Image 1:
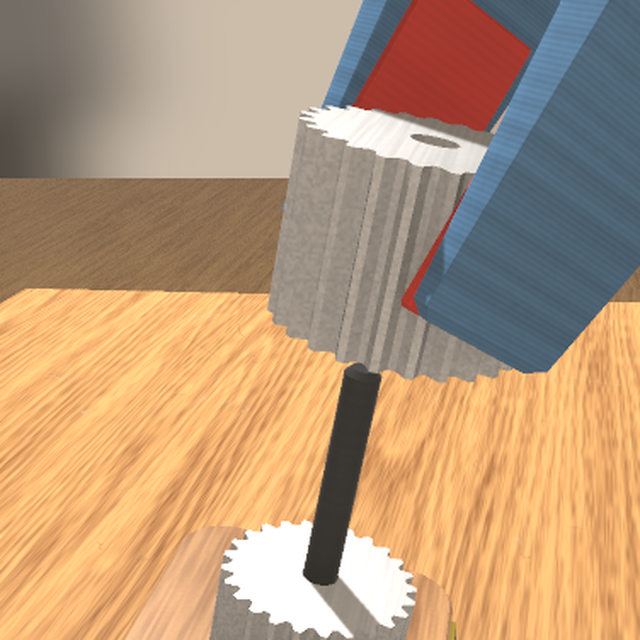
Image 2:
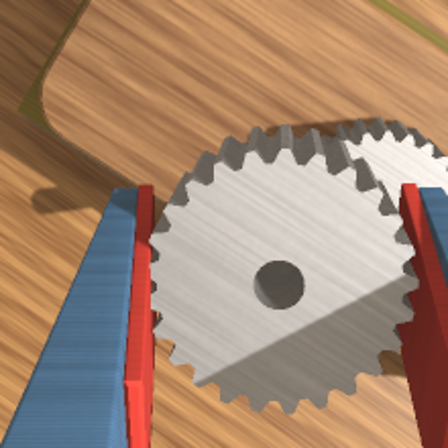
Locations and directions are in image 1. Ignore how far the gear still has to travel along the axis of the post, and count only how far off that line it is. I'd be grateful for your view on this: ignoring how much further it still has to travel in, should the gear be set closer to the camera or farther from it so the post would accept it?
farther
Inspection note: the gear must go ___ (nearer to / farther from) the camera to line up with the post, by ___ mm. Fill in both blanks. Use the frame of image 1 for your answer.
Farther from, 19.3 mm
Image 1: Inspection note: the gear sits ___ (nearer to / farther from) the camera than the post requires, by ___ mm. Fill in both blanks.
Nearer to, 19.3 mm
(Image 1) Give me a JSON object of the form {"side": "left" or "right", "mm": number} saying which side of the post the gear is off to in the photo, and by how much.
{"side": "right", "mm": 2.7}
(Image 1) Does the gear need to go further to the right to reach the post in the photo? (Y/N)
N
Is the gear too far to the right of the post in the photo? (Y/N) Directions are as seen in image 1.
Y
